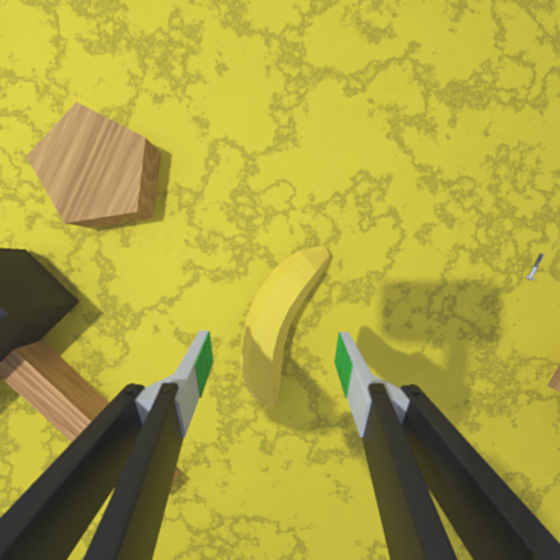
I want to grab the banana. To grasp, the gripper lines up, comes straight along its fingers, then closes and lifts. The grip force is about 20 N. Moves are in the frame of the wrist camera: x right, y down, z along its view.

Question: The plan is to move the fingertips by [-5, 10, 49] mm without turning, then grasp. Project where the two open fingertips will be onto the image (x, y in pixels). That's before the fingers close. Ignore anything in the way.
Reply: [223, 342] and [315, 343]

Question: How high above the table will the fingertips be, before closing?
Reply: 9 mm

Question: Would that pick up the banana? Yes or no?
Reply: Yes
